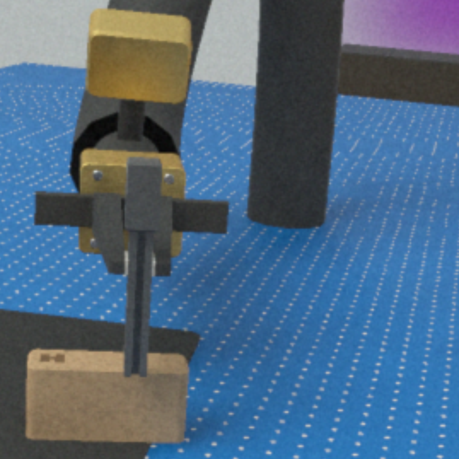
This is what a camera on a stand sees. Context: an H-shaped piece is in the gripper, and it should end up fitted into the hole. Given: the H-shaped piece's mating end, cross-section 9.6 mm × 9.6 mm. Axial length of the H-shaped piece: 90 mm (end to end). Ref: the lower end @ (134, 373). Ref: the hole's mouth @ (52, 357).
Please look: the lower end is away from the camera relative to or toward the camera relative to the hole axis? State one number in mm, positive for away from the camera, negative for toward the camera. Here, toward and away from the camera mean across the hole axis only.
-21.3

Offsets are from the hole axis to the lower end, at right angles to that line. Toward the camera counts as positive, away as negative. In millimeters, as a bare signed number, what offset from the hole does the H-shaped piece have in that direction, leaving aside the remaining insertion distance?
21.3
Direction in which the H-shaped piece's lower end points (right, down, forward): [-0.07, 0.93, 0.35]
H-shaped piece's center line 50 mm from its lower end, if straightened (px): (140, 258)
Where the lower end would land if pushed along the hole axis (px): (134, 378)
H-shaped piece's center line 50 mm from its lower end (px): (140, 258)

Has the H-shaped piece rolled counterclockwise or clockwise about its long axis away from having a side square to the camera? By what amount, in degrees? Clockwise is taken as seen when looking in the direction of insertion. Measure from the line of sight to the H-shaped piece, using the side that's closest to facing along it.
Unclear from this view: probably between 1° clockwise and 34° counterclockwise. I'd look again from closer, or from another side.

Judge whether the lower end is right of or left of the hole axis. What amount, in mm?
Right, 35.3 mm

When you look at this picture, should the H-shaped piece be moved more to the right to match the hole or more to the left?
left
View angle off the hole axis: 70°

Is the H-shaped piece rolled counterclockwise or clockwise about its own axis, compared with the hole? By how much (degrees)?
Can't tell exactly from this view: somewhere between 19° clockwise and 16° counterclockwise. I'd look again from closer, or from another side.

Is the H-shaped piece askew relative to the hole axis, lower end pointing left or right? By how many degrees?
0°
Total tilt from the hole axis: 1°
